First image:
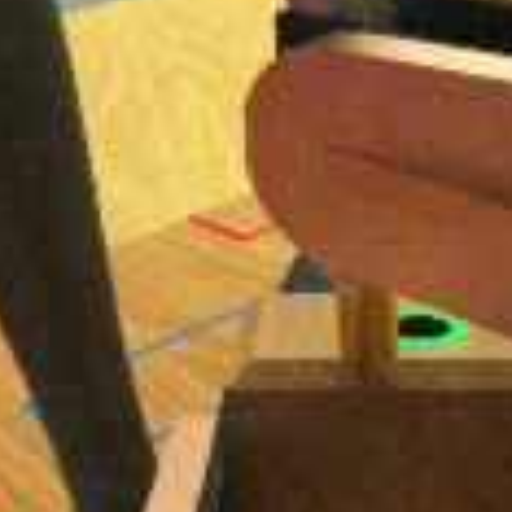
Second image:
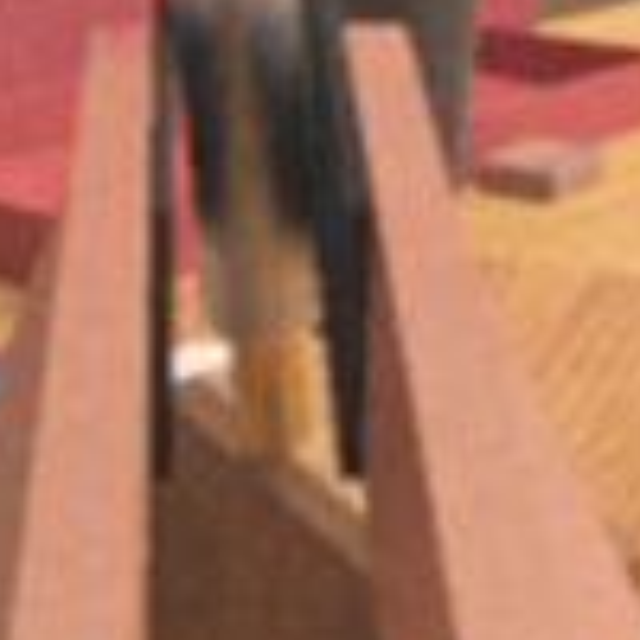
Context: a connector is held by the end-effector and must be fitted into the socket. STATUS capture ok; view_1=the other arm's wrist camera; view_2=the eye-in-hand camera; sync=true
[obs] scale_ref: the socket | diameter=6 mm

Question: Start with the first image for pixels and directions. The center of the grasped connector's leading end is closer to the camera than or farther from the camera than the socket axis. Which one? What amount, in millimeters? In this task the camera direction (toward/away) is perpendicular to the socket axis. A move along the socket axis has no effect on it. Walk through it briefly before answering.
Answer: The first image: tip at (370, 358), socket at (420, 327)
The second image: tip at (275, 441), socket at (401, 454)
Let g be the gap along the axis, d the offset away from the first image's camera, and s the offset to the right in the first image
s ≈ -4.7 mm
In the first image it looks -2.9 mm out along the axis: 0.91 g + 0.41 d + 0.01 s = -2.9
In the second image it looks -9.1 mm across the axis (right is positive): 0.73 d + 0.69 s = -9.1
Solving: g = 0.5 mm, d = -8.0 mm
So: closer, 8.0 mm
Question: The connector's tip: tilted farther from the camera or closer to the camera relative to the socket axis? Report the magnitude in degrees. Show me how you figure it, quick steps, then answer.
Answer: If it were straight, the connector would be seen about 65° from end-on
It's seen about 54° from end-on
Its back end leans 65 - 54 = 11° closer to the camera, so its tip points farther from the camera
So: farther, 11 deg
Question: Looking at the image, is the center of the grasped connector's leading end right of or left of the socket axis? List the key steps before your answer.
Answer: Tip at (370, 358), socket at (420, 327)
Gap along the axis ≈ 0.5 mm
Pushed straight in, it lands at (370, 363)
Its miss has a component of 49.5 px left
Scale that way ≈ 10.61 px/mm
Offset = 49.5 / 10.61 = 4.7 mm
So: left
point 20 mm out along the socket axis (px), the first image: (423, 128)
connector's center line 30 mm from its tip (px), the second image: (239, 66)
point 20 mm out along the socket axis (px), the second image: (439, 205)
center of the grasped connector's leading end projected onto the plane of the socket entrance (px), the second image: (274, 447)
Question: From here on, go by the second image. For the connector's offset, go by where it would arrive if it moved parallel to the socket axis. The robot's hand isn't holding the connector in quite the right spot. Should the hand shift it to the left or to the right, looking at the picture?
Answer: It should shift it to the right.
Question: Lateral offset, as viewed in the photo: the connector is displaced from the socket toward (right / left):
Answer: Left
